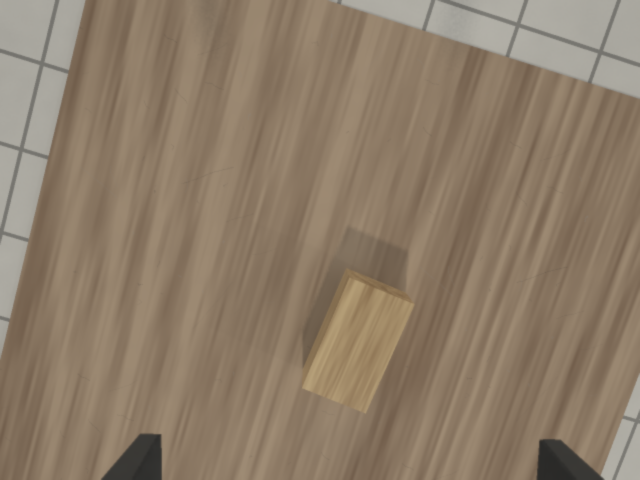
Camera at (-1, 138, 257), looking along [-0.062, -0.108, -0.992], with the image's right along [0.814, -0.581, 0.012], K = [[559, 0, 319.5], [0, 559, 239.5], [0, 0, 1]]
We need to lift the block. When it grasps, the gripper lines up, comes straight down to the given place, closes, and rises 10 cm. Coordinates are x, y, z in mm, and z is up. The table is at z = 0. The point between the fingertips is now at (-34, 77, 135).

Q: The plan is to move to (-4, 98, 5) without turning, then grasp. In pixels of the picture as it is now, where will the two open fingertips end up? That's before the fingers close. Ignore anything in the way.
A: (262, 244) and (453, 247)

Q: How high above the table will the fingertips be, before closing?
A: 5 mm

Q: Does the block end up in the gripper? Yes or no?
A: No

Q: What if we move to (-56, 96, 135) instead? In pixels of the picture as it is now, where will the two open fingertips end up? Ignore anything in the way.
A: (36, 455) and (413, 460)
